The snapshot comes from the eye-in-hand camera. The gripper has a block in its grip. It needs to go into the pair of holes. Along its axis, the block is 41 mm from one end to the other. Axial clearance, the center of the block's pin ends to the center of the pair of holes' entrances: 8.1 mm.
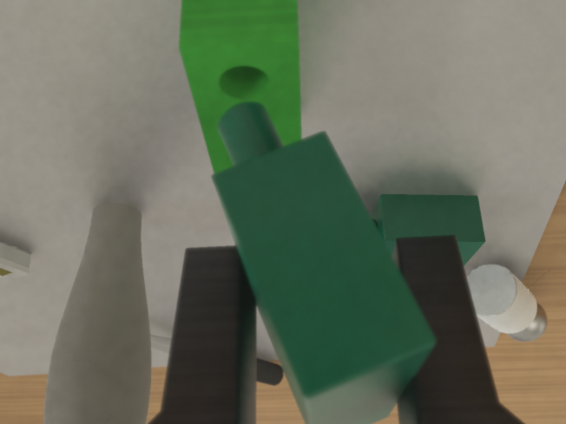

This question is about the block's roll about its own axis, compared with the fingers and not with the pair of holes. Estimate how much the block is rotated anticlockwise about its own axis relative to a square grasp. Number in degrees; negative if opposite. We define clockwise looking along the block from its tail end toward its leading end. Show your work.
Across its leading end, its midline runs from (235, 186) to (274, 171)
Square in the fingers, that would run from (235, 186) to (274, 171)
So it's rolled about 0°
Answer: 0

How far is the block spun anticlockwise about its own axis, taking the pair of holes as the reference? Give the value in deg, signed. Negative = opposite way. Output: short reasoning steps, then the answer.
Across its leading end, its midline runs from (235, 186) to (274, 171)
Matched to the pair of holes, that would run from (234, 186) to (274, 171)
So it's rolled about 2° anticlockwise
Answer: 2

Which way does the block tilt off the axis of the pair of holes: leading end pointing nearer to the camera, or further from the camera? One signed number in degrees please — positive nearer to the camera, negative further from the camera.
-1

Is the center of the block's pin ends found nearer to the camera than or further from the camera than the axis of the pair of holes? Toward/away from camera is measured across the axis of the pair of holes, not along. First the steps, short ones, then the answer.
Leading end at (254, 178), pair of holes at (254, 148)
Gap along the axis ≈ 8.1 mm
Pushed straight in, it lands at (254, 138)
Its miss has a component of 10.1 px nearer to the camera
Scale that way ≈ 3.17 px/mm
Offset = 10.1 / 3.17 = 3.2 mm
Answer: nearer

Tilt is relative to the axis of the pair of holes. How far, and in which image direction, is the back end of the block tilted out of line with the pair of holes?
21° to the right

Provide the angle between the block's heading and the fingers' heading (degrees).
22

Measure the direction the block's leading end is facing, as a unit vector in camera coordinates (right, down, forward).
[-0.37, -0.84, 0.40]

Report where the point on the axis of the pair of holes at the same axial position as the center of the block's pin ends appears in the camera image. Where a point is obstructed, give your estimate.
(254, 188)

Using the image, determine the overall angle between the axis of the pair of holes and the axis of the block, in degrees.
21
